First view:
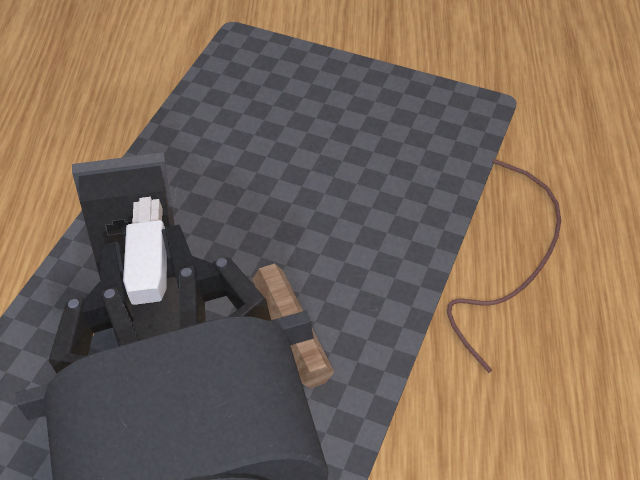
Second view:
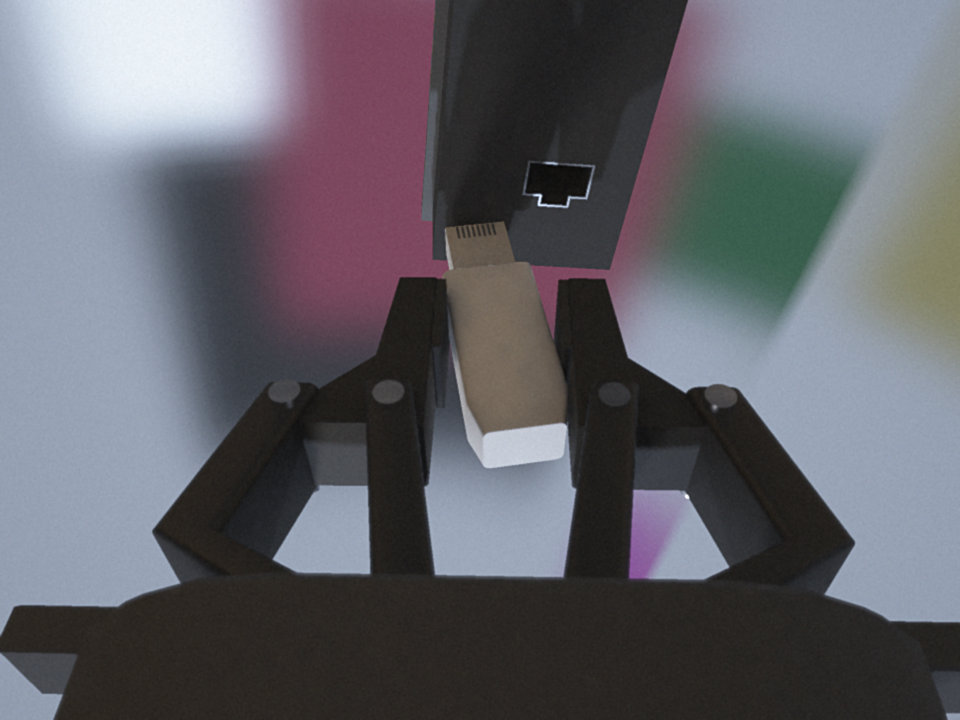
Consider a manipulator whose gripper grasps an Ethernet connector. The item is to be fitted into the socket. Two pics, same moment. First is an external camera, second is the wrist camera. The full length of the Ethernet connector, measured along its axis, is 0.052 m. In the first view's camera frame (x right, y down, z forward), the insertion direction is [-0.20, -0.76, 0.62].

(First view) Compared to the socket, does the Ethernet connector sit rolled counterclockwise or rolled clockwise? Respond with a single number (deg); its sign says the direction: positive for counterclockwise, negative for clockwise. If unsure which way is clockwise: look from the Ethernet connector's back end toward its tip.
7
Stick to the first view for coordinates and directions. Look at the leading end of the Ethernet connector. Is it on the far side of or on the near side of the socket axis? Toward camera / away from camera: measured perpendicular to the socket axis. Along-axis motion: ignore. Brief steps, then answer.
The first view: tip at (148, 205), socket at (120, 228)
The second view: tip at (474, 237), socket at (558, 180)
Let g be the gap along the axis, d the offset away from the first view's camera, and s the offset to the right in the first view
s ≈ 13.6 mm
In the first view it looks -9.4 mm out along the axis: 0.75 g + 0.67 d - 0.01 s = -9.4
In the second view it looks 7.4 mm out along the axis: 0.57 g - 0.76 d - 0.32 s = 7.4
Solving: g = 0.9 mm, d = -14.8 mm
=> Near side
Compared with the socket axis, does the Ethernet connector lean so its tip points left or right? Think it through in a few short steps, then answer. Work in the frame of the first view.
Tip at (148, 205)
50 mm back along its center line: (144, 293)
If it were straight, that would be at (158, 291)
The difference has a component of 13.8 px left
At about 2.42 px/mm, that's 13.8 / 2.42 = 5.7 mm
Its back end leans asin(5.7 / 50) = 7° that way, so its tip points right
=> Right
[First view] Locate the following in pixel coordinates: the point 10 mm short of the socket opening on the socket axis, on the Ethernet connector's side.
(121, 244)
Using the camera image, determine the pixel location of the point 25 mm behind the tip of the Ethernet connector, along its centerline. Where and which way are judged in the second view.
(495, 325)
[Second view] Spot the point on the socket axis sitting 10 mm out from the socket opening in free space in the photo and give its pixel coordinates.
(564, 212)
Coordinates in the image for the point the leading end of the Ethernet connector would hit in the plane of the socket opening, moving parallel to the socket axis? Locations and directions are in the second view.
(474, 234)
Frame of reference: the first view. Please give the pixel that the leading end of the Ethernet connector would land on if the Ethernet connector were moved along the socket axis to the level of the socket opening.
(147, 203)
